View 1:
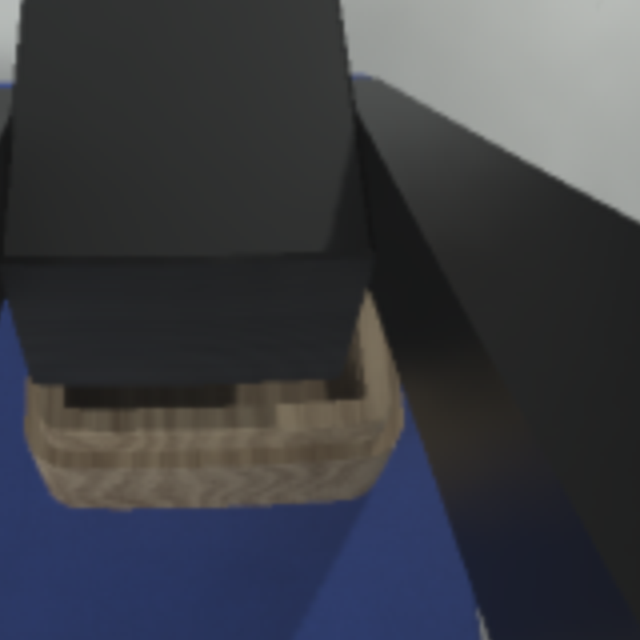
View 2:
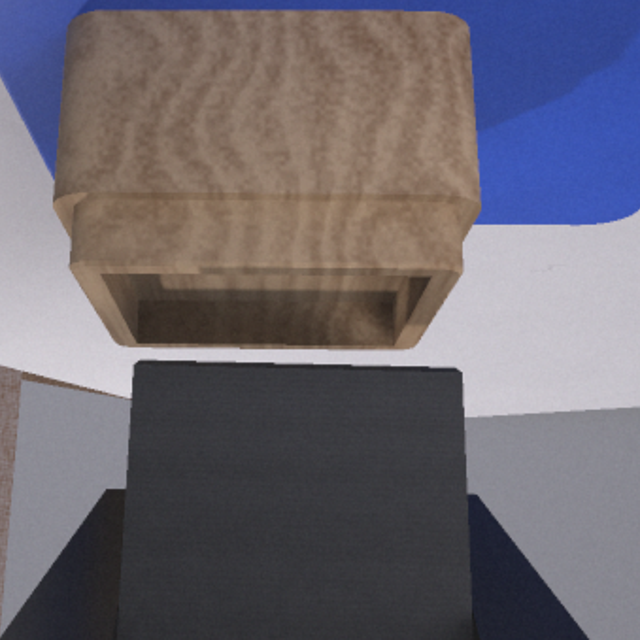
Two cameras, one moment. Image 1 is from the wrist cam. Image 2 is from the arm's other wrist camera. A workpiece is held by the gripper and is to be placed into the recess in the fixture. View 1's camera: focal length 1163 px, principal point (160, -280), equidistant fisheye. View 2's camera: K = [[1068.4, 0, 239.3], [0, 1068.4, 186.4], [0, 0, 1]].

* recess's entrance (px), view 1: (210, 277)
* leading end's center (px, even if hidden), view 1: (183, 257)
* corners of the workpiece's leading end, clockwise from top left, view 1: (51, 145), (309, 141), (333, 376), (38, 382)
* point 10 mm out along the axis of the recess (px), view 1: (211, 237)
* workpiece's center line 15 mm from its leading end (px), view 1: (183, 186)
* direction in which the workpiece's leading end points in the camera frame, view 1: [0.01, 0.81, 0.59]
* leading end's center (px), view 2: (293, 387)
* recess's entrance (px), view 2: (265, 314)
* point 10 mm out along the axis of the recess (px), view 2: (264, 406)
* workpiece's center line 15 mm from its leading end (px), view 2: (291, 536)
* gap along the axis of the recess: 8.2 mm
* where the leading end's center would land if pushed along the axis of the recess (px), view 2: (292, 311)
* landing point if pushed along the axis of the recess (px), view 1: (184, 288)
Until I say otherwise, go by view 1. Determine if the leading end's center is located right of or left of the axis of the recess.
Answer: left
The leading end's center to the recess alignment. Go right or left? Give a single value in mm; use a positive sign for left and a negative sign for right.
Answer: -3.0
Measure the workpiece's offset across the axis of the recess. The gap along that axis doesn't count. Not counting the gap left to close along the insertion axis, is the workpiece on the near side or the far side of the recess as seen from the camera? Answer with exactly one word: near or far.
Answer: near
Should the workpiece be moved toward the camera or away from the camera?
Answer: away from the camera
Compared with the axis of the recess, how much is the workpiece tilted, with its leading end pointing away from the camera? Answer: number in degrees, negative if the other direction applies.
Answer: -1
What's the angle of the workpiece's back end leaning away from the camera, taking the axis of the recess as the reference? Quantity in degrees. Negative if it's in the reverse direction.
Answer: +1
